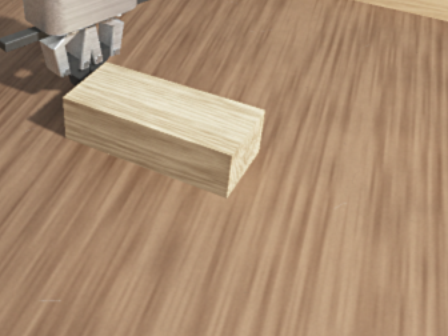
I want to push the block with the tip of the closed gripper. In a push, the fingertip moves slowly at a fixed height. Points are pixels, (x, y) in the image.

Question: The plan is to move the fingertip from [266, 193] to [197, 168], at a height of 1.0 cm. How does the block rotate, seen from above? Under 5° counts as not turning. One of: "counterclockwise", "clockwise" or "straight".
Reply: clockwise

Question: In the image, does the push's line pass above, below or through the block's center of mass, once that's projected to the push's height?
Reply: Below it

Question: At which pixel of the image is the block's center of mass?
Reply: [161, 124]

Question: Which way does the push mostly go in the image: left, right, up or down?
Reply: left
